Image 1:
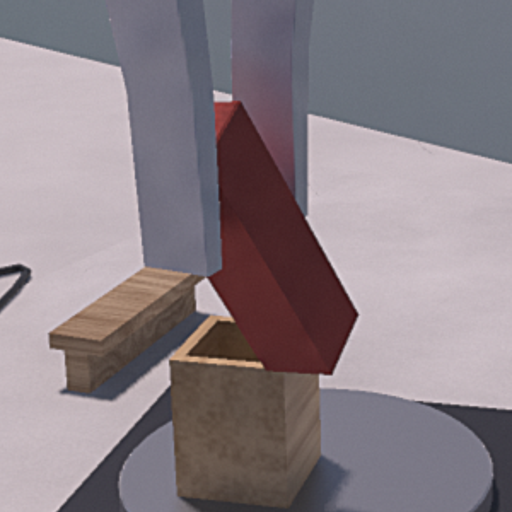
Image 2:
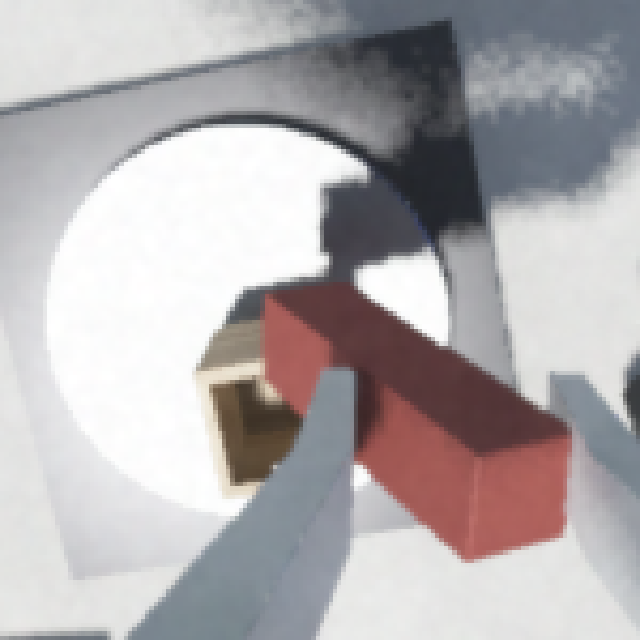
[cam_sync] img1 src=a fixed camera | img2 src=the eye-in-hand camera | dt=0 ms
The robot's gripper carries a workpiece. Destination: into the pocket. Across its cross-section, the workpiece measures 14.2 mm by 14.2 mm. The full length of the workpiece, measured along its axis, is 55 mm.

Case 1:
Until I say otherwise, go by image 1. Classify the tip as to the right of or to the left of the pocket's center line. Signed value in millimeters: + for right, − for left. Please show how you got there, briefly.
Tip at [313, 344], pocket at [245, 341]
Gap along the axis ≈ 4.4 mm
Pushed straight in, it lands at [314, 366]
Its miss has a component of 67.8 px right
Scale that way ≈ 5.29 px/mm
Offset = 67.8 / 5.29 = 12.8 mm
=> +12.8
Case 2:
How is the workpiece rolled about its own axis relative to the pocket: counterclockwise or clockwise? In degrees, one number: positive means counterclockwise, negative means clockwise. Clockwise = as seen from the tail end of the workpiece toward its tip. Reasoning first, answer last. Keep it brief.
Across its tip, its midline runs from [299, 374] to [327, 314]
Matched to the pocket, that would run from [306, 374] to [320, 314]
So it's rolled about 12° clockwise
=> -12
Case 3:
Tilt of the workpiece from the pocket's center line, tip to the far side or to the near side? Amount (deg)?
23° to the far side
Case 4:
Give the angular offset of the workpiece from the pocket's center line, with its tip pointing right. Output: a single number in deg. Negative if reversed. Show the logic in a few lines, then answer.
Tip at [313, 344]
30 mm back along its center line: [248, 235]
If it were straight, that would be at [309, 189]
The difference has a component of 62.3 px left
At about 5.7 px/mm, that's 62.3 / 5.7 = 10.9 mm
Its tail end leans asin(10.9 / 30) = 21° that way, so its tip points right
=> +21
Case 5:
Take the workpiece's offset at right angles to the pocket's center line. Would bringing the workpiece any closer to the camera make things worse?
Yes
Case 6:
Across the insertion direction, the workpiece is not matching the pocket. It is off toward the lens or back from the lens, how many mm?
Toward the lens, 13.1 mm.
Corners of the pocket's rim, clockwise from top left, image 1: [217, 320], [303, 327], [275, 364], [184, 355]
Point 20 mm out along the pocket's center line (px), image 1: [241, 243]
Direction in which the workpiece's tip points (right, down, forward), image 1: [0.33, 0.70, 0.63]
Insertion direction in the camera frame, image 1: [0.01, 0.96, 0.29]
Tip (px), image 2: [303, 328]
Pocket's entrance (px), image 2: [274, 427]
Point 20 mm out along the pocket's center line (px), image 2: [263, 473]
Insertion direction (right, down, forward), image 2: [0.09, -0.25, 0.96]
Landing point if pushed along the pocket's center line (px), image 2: [305, 321]
